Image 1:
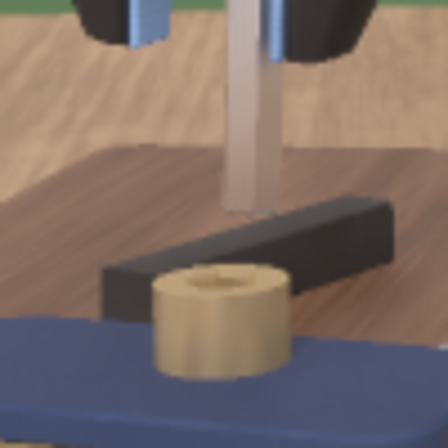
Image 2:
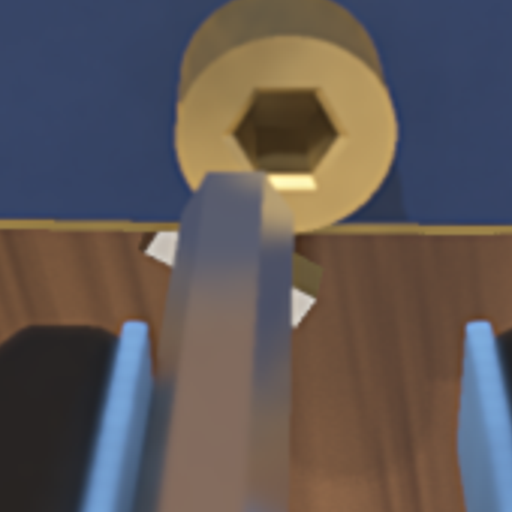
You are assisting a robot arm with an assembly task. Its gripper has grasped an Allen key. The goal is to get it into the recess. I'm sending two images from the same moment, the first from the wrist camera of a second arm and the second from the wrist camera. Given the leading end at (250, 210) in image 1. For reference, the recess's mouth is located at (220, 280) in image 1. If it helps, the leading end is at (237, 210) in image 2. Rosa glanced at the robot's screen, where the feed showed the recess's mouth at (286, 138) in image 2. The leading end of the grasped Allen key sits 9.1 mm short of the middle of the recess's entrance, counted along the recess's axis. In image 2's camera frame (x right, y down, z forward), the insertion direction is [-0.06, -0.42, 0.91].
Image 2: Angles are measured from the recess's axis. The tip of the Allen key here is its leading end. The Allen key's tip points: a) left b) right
b

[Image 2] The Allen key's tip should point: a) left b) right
a

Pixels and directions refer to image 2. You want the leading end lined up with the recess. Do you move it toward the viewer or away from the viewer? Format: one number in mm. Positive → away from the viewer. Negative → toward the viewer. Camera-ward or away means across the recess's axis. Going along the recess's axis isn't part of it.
-1.0

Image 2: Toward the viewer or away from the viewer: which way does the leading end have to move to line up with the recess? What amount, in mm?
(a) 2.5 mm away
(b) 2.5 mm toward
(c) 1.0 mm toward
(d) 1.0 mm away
c

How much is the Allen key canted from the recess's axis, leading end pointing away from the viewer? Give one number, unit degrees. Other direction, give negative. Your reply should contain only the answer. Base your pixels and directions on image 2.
0
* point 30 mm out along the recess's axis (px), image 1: (214, 49)
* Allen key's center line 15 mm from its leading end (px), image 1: (253, 95)
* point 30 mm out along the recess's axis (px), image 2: (309, 372)
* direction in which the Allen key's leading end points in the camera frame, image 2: [0.00, -0.42, 0.91]
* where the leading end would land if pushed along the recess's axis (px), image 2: (236, 152)
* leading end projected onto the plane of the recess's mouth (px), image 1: (252, 280)

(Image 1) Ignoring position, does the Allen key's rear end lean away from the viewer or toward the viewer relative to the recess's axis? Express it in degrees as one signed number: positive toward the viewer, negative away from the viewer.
+2

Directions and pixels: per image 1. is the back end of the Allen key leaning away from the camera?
no
